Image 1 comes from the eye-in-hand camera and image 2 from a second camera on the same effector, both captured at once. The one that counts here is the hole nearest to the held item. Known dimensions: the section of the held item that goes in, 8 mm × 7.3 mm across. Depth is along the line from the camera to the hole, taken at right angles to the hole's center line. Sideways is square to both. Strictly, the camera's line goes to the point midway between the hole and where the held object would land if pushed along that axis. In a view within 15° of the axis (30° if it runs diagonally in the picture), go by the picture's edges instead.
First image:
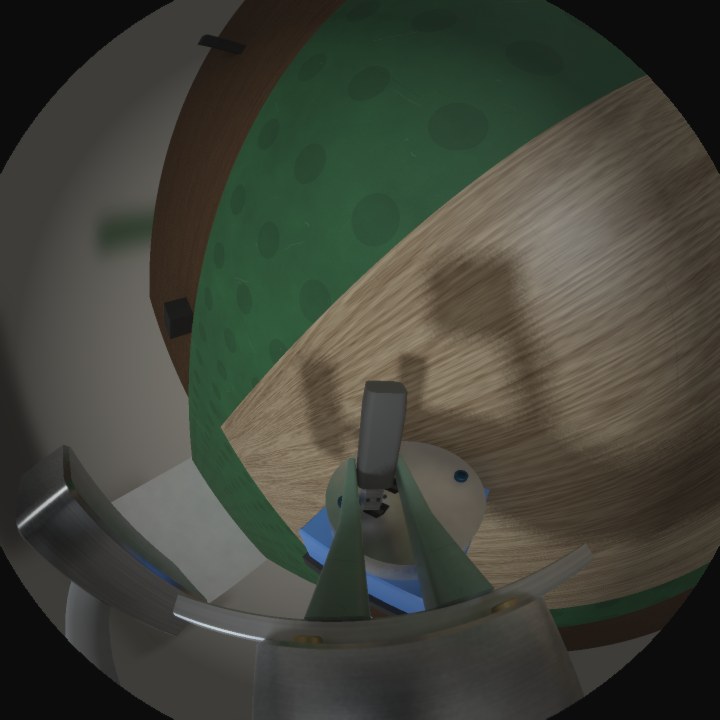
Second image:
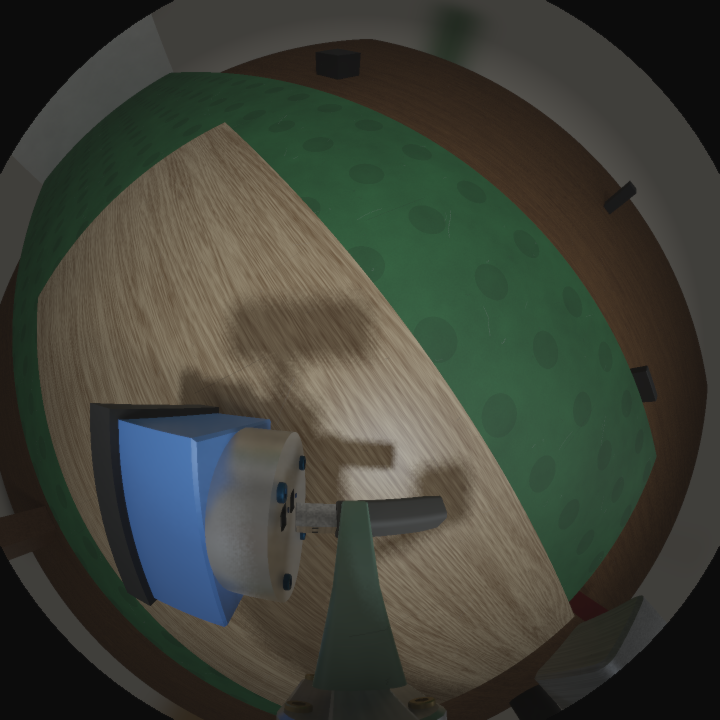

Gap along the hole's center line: 4 mm
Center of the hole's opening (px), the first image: [375, 508]
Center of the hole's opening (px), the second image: [283, 518]
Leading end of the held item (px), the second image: [295, 518]
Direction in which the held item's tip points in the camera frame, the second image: [-0.98, -0.09, -0.19]
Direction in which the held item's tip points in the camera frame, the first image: [-0.07, 0.96, 0.27]
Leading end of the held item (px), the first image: [370, 503]
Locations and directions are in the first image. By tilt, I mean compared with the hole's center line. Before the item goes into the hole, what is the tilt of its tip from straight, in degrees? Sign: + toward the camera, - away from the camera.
+6°
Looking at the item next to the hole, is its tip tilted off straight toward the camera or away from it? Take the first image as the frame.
Its tip is tilted off toward the camera.
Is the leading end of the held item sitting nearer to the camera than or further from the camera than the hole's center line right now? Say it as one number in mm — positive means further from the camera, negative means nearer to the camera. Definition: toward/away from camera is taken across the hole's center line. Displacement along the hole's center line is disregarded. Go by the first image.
0
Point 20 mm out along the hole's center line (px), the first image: [375, 474]
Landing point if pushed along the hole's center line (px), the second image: [282, 516]
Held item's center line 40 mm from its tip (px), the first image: [383, 406]
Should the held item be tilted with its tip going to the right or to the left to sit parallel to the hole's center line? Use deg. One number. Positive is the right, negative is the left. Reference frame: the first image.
+6
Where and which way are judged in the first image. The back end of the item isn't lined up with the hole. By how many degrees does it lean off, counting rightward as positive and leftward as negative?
+6°
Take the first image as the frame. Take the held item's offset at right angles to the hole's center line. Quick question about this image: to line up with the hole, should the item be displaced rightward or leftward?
It should be displaced rightward.
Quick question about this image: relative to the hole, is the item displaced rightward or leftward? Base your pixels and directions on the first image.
It's displaced leftward.
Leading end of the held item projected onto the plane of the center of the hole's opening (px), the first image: [370, 509]
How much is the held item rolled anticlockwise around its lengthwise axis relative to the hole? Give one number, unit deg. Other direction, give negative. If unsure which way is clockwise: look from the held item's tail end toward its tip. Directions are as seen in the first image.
+39
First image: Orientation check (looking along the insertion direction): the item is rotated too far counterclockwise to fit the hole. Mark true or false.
True
